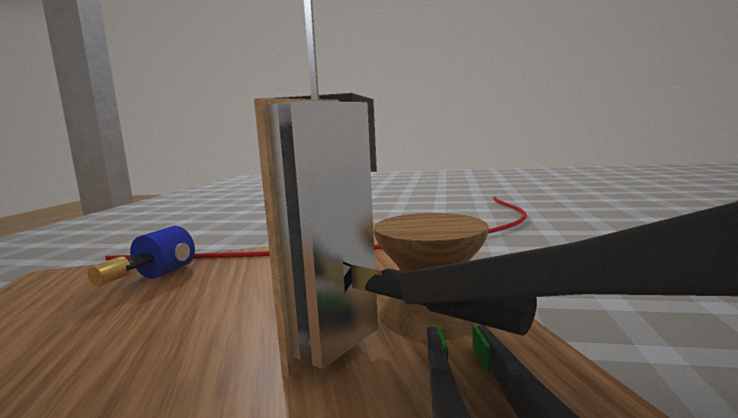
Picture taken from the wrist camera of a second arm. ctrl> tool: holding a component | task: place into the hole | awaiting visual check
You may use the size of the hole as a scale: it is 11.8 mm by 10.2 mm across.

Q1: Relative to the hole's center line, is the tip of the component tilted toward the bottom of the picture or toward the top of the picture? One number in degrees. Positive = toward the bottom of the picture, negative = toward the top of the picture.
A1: -1

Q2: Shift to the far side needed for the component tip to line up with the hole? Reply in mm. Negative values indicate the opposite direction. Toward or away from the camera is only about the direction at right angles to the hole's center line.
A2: -1.8

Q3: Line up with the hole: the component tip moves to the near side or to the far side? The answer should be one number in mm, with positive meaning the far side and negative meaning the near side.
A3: -1.8
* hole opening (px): (349, 274)
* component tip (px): (355, 273)
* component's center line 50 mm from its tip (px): (478, 302)
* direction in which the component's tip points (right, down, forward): [-0.80, -0.09, 0.59]
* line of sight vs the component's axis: 54°
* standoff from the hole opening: 1.4 mm
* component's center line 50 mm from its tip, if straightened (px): (478, 301)
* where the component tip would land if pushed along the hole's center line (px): (353, 273)
